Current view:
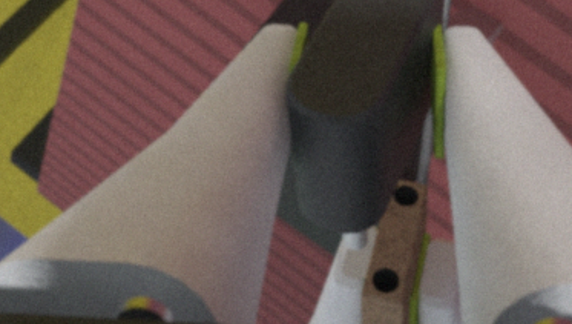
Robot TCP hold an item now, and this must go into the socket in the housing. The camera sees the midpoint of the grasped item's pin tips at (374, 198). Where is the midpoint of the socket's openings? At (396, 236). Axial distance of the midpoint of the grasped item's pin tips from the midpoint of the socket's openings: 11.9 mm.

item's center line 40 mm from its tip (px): (371, 42)
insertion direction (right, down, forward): [0.08, 0.78, 0.63]
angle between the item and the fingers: 70 deg
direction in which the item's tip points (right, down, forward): [0.08, 0.78, 0.63]
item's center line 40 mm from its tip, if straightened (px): (371, 42)
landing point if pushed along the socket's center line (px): (375, 236)
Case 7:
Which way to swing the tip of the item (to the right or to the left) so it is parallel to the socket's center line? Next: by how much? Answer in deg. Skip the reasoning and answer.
0 deg
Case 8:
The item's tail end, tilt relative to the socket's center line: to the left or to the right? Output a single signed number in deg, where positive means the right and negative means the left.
0
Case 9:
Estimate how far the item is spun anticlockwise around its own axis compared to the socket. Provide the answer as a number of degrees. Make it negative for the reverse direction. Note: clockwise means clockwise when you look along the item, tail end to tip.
-8
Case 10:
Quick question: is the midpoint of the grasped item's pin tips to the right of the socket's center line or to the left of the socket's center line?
left
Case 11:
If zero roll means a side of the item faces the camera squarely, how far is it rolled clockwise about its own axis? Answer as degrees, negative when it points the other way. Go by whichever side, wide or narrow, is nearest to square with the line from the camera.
21
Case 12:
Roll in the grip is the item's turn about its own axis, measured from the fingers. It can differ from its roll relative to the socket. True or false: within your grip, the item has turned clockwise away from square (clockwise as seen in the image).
True
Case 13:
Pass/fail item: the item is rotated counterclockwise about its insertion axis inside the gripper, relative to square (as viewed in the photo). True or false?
False
